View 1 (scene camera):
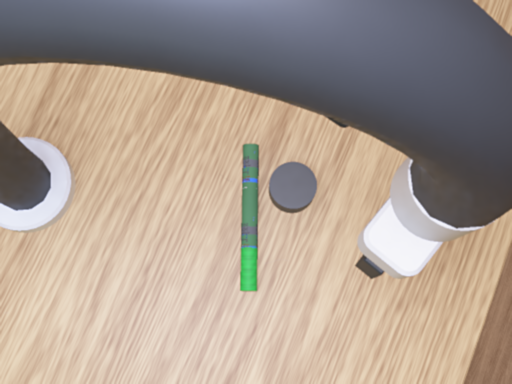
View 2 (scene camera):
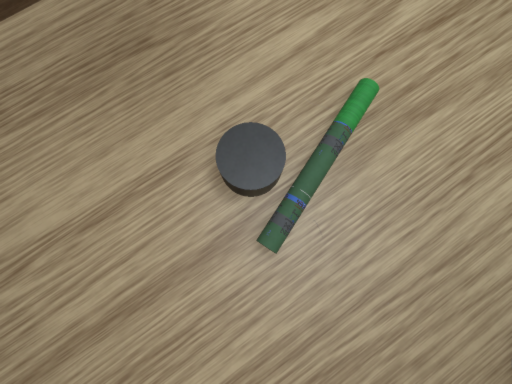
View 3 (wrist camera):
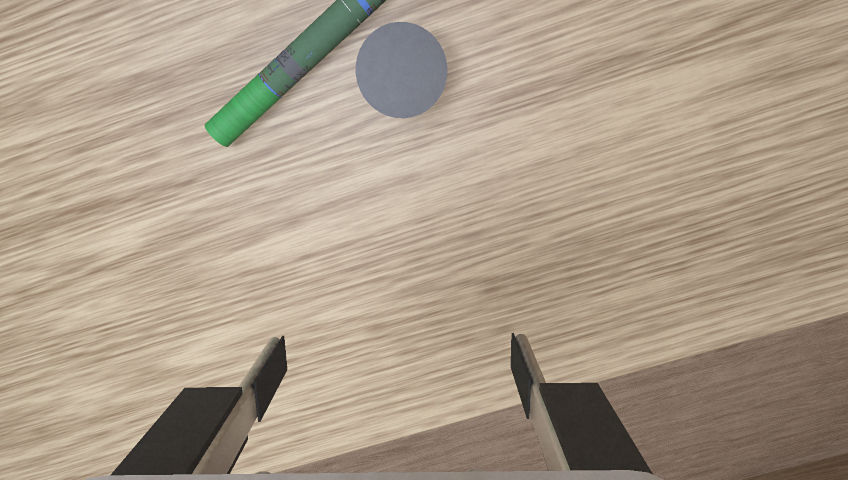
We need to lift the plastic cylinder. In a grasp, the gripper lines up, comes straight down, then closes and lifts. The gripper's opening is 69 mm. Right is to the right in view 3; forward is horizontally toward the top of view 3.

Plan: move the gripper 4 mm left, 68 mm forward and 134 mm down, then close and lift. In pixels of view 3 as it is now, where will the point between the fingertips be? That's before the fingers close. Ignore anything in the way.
[402, 112]

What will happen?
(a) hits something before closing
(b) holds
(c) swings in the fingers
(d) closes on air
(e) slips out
e

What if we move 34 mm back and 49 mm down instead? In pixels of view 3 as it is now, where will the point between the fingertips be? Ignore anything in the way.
[405, 371]

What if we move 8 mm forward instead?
[397, 327]

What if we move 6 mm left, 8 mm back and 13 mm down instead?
[383, 354]

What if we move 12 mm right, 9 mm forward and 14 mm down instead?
[437, 305]

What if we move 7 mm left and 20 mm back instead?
[376, 407]

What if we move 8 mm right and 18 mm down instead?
[423, 326]

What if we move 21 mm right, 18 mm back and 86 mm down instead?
[452, 301]

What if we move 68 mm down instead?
[406, 278]
